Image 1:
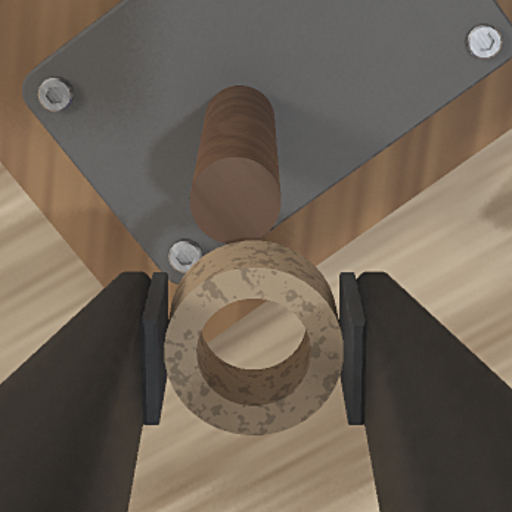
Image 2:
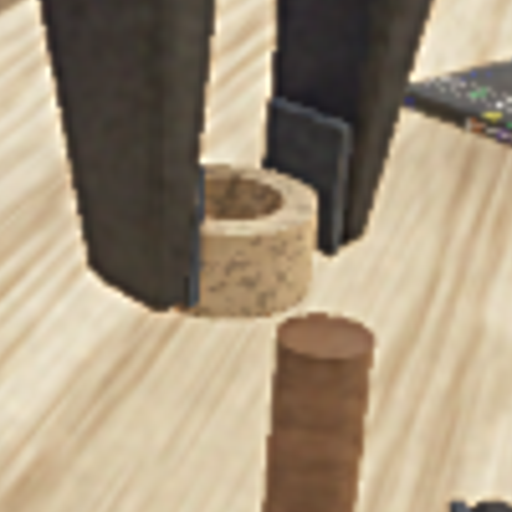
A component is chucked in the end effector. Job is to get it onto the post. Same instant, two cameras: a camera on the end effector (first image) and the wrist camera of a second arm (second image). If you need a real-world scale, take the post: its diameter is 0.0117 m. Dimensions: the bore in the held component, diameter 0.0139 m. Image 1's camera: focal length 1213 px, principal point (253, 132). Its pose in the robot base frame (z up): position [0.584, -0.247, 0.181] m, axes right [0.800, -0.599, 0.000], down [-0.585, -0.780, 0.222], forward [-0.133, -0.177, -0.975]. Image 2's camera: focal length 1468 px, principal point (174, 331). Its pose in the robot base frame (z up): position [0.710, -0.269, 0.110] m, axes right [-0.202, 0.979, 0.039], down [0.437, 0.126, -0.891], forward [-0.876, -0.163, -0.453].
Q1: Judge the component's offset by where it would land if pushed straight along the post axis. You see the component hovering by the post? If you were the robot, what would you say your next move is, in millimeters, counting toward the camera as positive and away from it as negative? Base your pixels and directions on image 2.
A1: +8.9 mm
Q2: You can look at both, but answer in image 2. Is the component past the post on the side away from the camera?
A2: Yes
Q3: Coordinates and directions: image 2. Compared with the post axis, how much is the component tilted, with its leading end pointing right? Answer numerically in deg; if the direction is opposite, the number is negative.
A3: 0
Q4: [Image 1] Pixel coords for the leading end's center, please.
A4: (253, 319)
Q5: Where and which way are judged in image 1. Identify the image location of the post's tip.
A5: (235, 201)
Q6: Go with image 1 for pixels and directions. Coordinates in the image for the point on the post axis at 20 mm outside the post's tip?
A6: (232, 250)
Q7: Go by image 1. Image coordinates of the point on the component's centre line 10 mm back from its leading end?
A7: (253, 349)
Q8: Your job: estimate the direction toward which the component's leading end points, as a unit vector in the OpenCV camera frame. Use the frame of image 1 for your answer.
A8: [0.00, -0.21, 0.98]
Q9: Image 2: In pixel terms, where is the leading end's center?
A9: (222, 281)
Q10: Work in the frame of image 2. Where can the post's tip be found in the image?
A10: (325, 335)
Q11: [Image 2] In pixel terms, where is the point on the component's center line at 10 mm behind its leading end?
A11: (227, 205)
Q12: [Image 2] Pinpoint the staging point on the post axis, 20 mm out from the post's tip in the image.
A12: (341, 175)
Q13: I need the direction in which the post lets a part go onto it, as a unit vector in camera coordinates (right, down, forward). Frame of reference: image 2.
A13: [-0.04, 0.89, 0.45]
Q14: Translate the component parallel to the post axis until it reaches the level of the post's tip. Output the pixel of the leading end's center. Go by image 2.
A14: (221, 294)
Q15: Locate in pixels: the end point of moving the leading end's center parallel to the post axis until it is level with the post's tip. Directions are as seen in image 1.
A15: (253, 314)
